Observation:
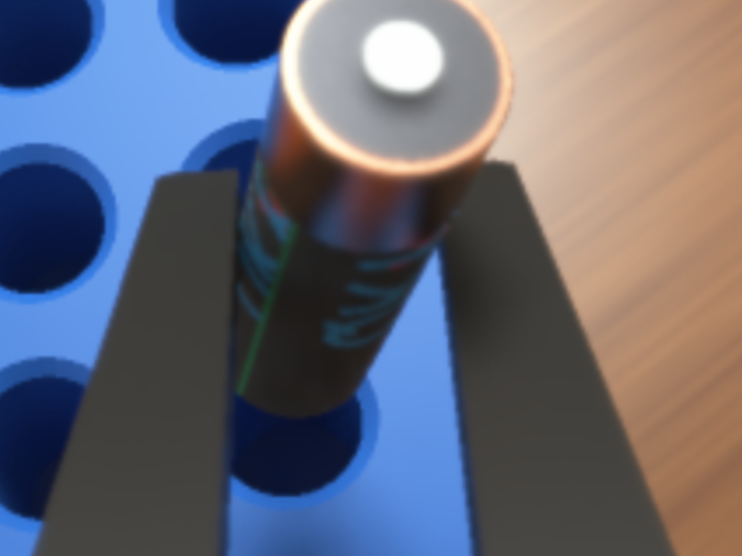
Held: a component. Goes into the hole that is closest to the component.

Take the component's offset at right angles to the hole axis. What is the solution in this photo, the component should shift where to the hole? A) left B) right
A
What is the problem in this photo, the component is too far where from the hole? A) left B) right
B
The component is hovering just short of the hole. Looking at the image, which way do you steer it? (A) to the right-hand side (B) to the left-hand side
B
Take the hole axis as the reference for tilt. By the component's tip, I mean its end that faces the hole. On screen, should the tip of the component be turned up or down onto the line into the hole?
up
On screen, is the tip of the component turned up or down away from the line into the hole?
down
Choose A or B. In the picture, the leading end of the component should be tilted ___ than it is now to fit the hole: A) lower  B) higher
B
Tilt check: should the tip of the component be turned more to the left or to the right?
right
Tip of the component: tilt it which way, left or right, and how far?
9° to the right
